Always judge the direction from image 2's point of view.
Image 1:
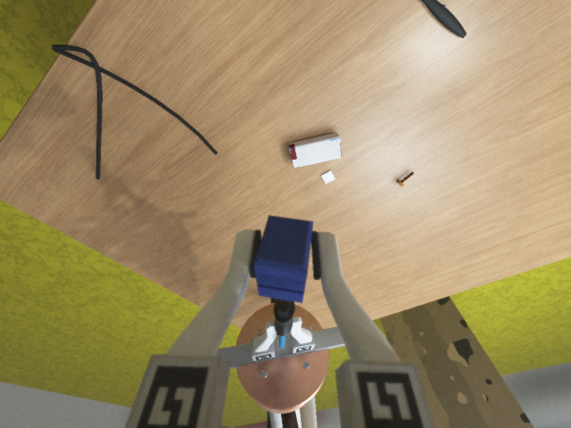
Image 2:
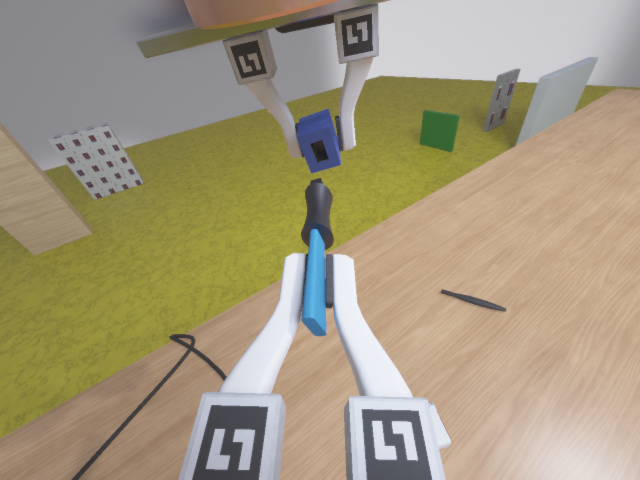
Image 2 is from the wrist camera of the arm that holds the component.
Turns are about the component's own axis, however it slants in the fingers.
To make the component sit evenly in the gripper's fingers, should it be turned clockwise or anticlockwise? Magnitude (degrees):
20 degrees clockwise
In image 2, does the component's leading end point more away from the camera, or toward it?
away
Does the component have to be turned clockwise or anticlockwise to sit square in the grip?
clockwise
